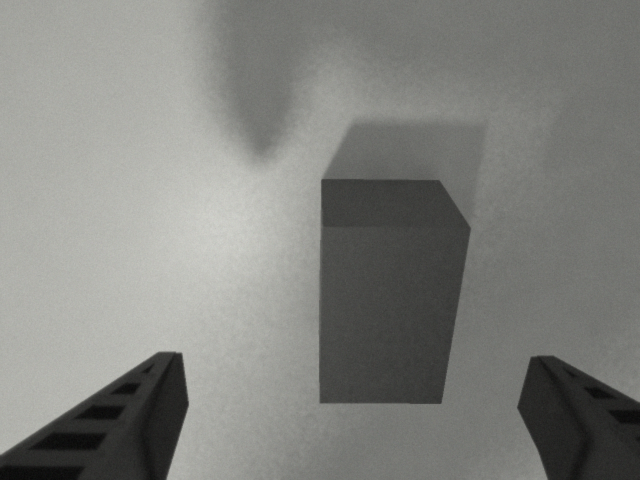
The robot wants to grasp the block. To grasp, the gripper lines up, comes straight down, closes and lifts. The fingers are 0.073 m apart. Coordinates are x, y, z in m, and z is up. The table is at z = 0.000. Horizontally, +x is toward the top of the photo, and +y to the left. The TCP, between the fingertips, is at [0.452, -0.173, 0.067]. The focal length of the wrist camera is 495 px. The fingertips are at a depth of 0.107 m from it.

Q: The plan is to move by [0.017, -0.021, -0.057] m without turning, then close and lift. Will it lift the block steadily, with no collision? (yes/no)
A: yes

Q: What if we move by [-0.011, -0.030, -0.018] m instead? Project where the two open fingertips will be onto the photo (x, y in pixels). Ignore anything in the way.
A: [323, 363] and [603, 366]
